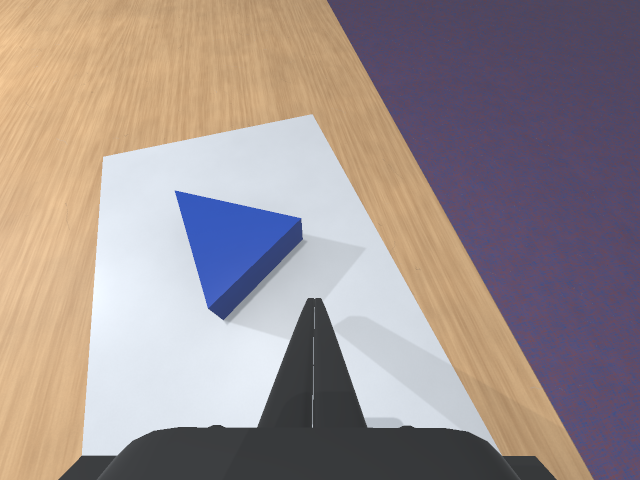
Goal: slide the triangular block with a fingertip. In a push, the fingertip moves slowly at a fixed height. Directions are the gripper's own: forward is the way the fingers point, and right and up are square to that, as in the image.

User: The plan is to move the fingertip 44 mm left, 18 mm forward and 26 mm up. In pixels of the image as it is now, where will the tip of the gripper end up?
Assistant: (249, 260)

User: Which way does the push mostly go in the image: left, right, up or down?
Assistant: left

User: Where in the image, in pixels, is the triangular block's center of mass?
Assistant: (233, 244)

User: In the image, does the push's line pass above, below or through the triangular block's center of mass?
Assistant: Through it

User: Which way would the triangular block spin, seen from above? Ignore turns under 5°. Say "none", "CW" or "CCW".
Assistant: none
